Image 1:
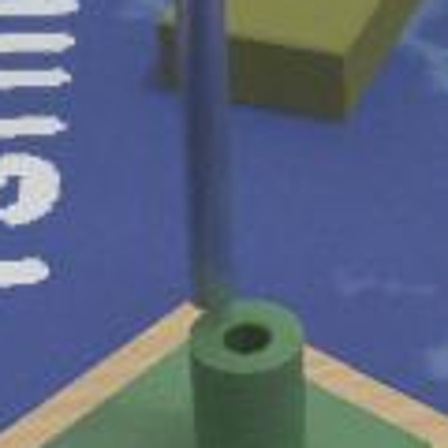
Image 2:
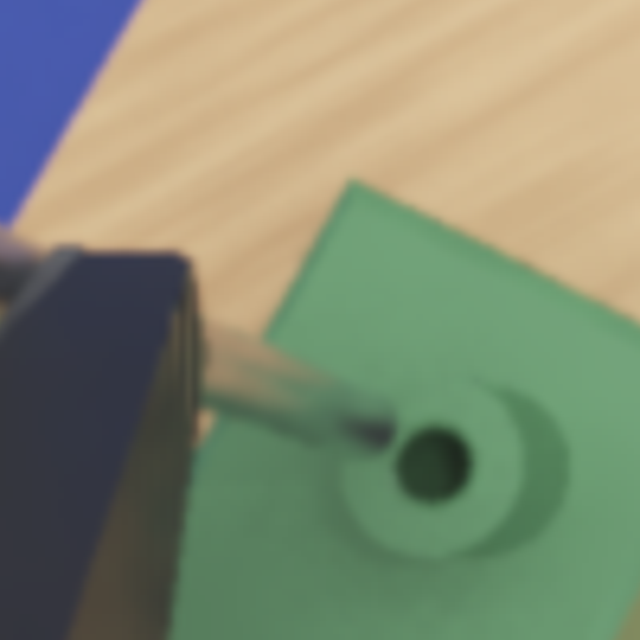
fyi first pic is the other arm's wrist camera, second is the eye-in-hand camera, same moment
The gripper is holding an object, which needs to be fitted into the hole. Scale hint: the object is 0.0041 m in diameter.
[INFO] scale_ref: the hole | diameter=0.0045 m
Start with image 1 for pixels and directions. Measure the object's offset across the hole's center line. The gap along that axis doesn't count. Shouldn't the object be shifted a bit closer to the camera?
Yes
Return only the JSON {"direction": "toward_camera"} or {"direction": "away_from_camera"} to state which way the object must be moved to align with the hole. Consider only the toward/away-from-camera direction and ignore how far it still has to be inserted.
{"direction": "toward_camera"}
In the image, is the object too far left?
Yes
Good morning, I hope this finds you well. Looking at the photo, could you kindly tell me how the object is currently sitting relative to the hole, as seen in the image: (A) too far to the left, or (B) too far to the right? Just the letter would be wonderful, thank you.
A
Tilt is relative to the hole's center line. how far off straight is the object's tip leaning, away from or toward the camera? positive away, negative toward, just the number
-3°
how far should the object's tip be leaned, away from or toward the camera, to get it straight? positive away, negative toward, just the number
+3°
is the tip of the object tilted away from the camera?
no
